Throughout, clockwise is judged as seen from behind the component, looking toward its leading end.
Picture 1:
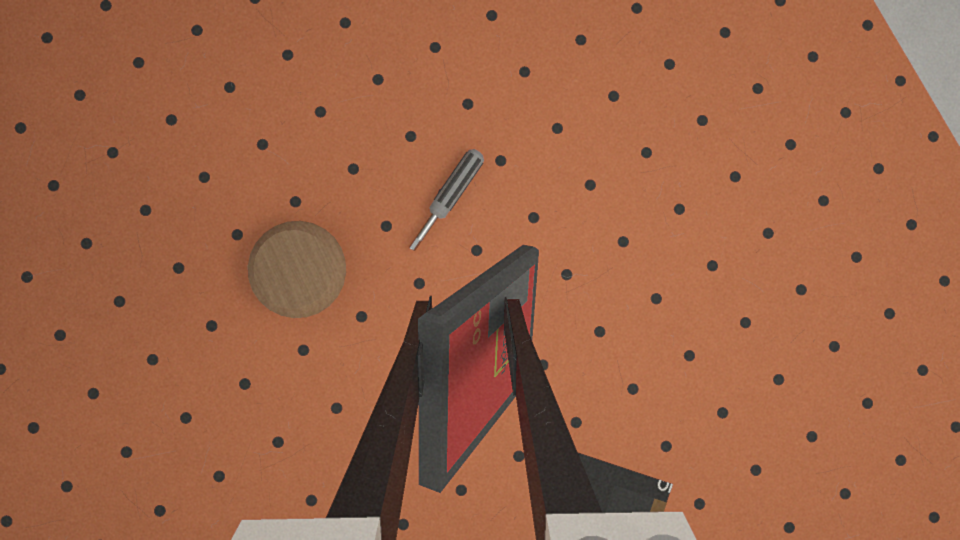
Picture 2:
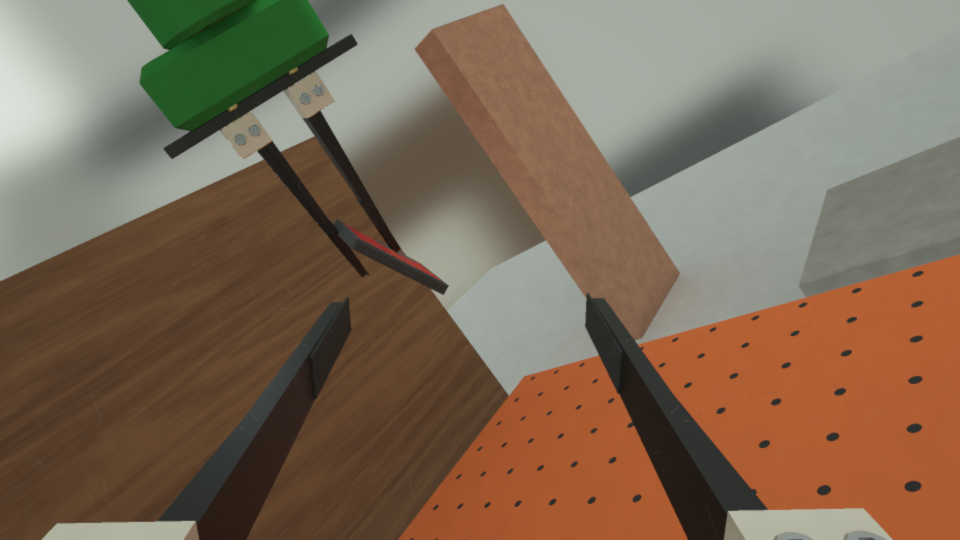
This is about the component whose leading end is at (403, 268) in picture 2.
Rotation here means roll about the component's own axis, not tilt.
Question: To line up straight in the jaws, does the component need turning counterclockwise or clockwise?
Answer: counterclockwise
